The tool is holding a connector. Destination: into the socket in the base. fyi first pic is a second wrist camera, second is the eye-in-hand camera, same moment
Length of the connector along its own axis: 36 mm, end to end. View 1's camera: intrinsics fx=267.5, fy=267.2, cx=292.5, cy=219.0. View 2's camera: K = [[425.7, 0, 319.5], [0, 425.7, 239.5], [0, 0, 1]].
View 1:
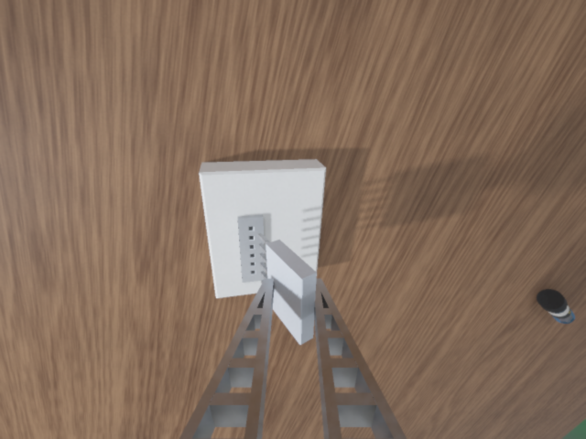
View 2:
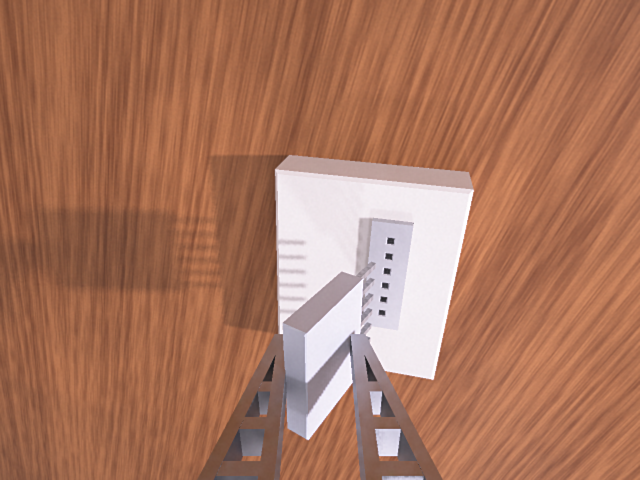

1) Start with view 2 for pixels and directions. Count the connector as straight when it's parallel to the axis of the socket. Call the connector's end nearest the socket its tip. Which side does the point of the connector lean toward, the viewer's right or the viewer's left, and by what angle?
The viewer's right, 20°
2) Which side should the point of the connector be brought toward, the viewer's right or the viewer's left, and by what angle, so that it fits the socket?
The viewer's left, 20°
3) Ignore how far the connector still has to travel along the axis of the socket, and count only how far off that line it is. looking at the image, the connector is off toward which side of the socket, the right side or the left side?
the left side
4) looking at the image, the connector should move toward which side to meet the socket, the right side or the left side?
the right side
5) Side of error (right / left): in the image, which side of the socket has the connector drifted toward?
Left
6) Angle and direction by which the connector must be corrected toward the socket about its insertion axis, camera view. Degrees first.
2° clockwise
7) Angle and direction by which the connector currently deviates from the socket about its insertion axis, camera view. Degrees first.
2° counterclockwise
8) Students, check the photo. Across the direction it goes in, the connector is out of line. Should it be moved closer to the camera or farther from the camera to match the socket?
Closer
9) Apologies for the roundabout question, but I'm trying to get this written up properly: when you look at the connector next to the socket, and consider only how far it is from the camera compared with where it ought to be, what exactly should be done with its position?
Move it closer to the camera
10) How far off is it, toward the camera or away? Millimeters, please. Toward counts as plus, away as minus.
-2.5 mm
